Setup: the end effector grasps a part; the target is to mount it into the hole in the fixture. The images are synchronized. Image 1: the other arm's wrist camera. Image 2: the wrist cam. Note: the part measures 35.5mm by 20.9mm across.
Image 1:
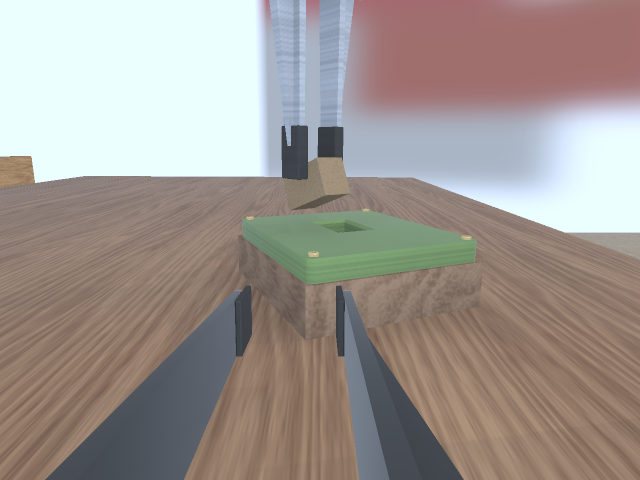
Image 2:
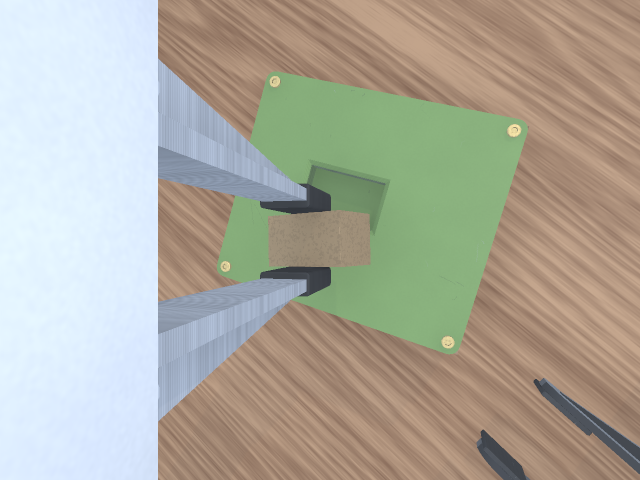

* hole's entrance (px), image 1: (342, 225)
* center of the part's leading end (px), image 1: (319, 202)
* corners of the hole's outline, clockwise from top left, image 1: (315, 222), (344, 219), (371, 229), (339, 231)
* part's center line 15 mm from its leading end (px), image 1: (314, 179)
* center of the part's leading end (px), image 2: (334, 240)
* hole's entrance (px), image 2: (340, 196)
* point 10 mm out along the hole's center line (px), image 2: (336, 194)
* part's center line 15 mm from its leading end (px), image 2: (313, 240)
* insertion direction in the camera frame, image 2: [0.25, 0.00, 0.97]
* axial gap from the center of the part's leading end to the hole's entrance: 1.76 cm
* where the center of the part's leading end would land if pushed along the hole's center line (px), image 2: (342, 240)
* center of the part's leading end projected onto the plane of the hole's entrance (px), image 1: (319, 229)
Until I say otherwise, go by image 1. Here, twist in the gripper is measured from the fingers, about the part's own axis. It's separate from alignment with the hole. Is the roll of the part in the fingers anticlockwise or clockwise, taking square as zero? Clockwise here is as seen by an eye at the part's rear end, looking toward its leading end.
anticlockwise
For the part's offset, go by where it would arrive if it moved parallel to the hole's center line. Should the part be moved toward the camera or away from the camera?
away from the camera
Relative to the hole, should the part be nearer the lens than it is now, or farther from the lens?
Farther
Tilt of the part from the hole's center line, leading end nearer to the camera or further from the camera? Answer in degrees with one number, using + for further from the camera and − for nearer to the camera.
-16
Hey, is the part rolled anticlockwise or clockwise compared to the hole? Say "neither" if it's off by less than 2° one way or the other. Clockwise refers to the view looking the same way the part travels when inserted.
anticlockwise
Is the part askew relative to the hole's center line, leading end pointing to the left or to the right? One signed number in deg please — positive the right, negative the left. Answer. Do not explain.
+14
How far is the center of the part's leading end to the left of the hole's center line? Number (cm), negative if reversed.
+1.50
